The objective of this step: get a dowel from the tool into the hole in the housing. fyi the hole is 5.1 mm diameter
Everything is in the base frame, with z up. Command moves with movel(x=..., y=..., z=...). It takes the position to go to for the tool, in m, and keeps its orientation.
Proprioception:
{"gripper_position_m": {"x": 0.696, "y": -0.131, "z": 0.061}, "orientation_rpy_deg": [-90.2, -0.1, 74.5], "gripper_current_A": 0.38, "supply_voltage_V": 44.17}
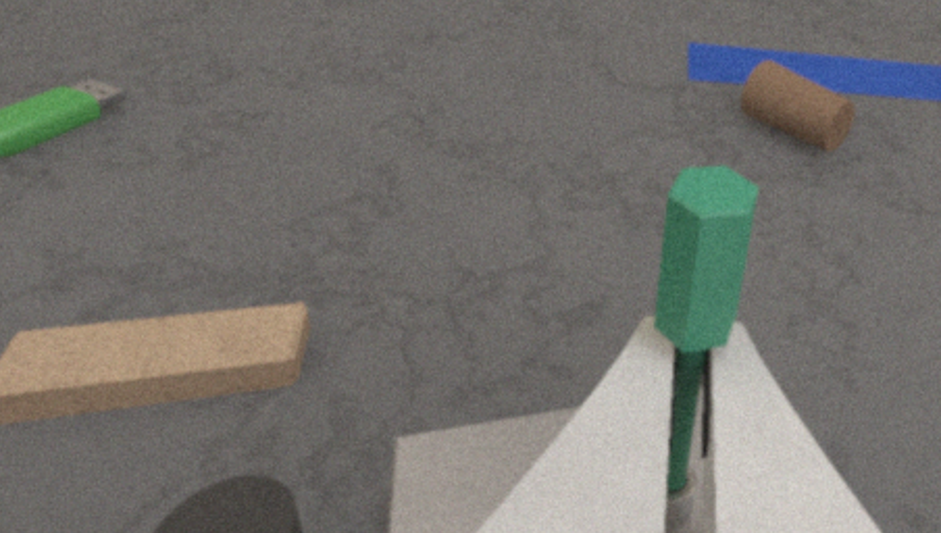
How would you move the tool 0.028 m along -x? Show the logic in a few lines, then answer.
Now at {"x": 0.696, "y": -0.131, "z": 0.061}
Move by {"x": -0.028, "y": 0.000, "z": 0.000}
x: 0.696 - 0.028 = 0.668
y: -0.131 + 0.000 = -0.131
z: 0.061 + 0.000 = 0.061
Answer: movel(x=0.668, y=-0.131, z=0.061)
